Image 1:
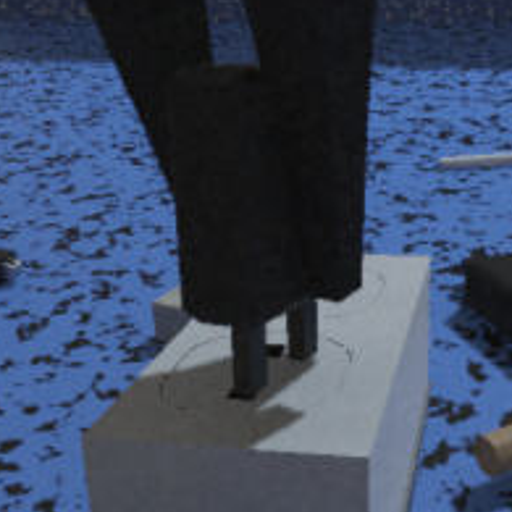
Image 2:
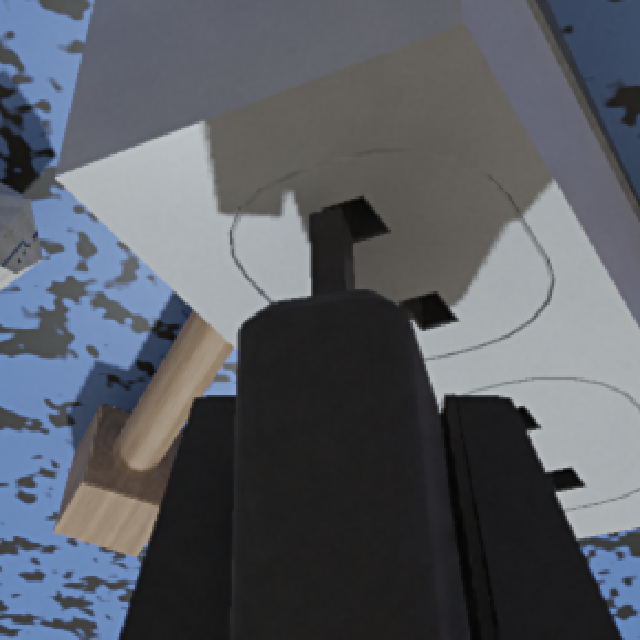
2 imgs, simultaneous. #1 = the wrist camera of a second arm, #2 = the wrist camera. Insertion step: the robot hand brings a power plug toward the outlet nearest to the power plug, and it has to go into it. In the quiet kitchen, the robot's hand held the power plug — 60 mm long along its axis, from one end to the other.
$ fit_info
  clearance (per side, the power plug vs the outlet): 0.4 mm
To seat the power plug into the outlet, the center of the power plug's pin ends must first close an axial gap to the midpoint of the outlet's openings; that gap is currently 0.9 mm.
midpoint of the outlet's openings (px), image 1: (258, 370)
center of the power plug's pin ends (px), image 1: (278, 372)
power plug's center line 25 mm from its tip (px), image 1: (274, 250)
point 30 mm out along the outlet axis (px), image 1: (250, 226)
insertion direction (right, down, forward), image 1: [0.03, 0.93, 0.37]
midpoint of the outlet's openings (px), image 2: (394, 268)
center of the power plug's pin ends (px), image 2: (349, 272)
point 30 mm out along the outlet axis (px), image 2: (409, 496)
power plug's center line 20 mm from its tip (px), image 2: (357, 420)
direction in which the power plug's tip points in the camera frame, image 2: [-0.01, -0.73, 0.68]
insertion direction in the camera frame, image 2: [0.02, -0.70, 0.71]
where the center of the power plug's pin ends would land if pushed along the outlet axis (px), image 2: (349, 266)
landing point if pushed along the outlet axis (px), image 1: (278, 377)
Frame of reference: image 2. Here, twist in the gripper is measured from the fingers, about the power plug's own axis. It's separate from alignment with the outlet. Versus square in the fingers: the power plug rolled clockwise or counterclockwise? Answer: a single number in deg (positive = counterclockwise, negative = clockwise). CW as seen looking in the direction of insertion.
14.1
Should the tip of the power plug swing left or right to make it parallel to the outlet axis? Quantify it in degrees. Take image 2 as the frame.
1.4° right
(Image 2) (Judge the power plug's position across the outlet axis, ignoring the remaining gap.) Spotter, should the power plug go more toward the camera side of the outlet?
No
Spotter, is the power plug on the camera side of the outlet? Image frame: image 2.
Yes
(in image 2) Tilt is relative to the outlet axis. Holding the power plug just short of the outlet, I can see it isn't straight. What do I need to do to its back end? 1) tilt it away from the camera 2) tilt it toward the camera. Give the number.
2
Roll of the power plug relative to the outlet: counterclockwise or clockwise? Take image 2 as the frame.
clockwise
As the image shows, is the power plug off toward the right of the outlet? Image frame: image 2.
No
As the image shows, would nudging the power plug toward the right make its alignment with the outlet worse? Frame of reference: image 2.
No
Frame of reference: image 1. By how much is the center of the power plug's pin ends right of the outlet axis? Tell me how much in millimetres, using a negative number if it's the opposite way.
4.0
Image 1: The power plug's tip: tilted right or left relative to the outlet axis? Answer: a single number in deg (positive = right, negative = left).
-0.7
